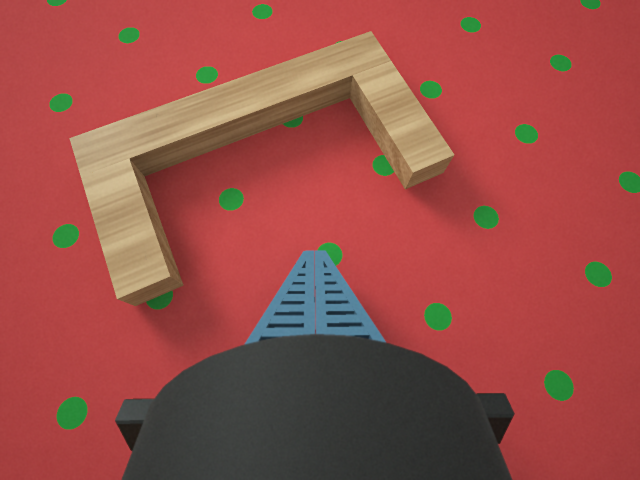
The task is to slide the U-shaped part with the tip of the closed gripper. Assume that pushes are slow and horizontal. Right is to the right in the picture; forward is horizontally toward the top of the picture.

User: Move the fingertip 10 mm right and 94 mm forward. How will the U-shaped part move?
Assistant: It slides, and turns counterclockwise by about 10° (seen from above).

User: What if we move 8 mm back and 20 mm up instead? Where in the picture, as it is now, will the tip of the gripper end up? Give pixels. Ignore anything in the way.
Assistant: (314, 264)
